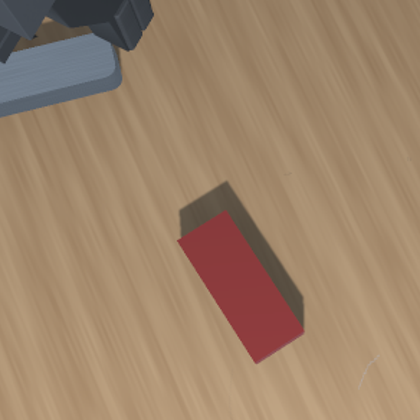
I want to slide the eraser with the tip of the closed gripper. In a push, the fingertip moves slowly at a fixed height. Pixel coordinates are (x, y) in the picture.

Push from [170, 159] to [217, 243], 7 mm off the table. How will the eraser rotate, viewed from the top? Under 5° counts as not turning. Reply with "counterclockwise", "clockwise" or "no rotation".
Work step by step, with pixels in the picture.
In the picture, it goes mostly down.
The center of mass is at [241, 287].
The push's line passes through the center of mass.
Pushing down, through the center of mass, slides it with almost no turn.
Answer: no rotation
